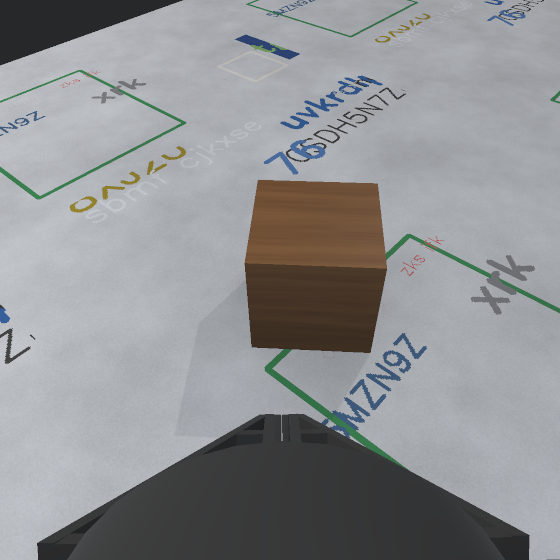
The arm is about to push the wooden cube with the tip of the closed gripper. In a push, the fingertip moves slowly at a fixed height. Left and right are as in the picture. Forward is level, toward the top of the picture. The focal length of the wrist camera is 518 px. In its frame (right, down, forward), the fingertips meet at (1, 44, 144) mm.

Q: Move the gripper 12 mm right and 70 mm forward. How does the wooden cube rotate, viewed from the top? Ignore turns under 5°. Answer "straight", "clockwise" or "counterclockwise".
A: straight

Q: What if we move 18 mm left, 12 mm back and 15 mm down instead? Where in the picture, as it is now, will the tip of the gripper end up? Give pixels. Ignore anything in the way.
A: (217, 504)

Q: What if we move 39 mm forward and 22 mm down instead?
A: (282, 365)

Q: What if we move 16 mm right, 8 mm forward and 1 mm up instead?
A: (336, 411)
